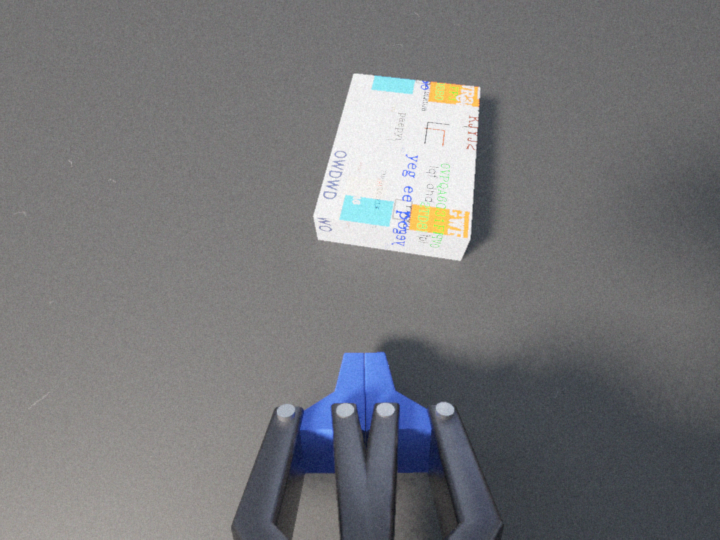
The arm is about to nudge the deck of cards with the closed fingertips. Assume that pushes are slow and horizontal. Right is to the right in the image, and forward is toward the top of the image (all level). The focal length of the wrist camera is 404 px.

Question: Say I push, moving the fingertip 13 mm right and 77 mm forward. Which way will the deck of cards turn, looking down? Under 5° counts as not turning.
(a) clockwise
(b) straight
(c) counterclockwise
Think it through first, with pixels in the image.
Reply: The push goes from (364, 372) to (395, 185).
In the image, it goes mostly up.
The center of mass is at (403, 159).
The push's line passes through the center of mass.
Pushing up, through the center of mass, slides it with almost no turn.
Answer: b

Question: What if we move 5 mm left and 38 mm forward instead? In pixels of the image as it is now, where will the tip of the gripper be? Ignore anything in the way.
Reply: (351, 268)
